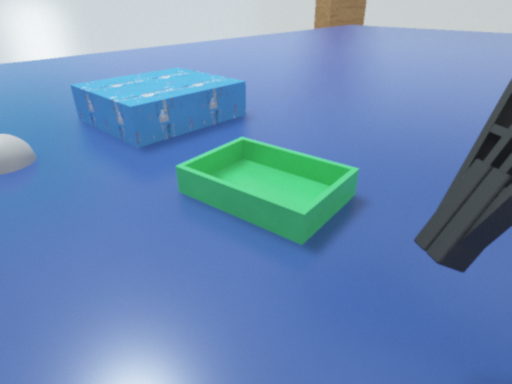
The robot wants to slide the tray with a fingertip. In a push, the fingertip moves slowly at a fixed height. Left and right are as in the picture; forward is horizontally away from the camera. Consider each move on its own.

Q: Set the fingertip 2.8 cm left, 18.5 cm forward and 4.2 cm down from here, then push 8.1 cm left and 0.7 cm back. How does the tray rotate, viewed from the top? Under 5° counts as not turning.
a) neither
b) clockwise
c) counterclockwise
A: c

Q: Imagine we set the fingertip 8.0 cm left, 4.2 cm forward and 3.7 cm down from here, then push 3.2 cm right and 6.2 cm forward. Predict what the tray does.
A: It slides, and turns counterclockwise by about 25° (seen from above).

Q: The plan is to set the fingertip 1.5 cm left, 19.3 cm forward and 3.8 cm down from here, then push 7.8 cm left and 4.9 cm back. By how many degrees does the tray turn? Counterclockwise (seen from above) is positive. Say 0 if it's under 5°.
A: 43
